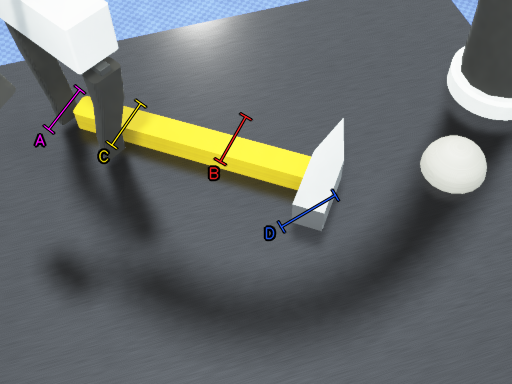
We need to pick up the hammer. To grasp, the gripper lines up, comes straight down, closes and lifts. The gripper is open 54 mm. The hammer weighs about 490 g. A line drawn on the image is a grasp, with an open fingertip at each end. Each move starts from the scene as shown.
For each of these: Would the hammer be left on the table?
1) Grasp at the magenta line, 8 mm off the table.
Yes.
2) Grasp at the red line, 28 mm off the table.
Yes.
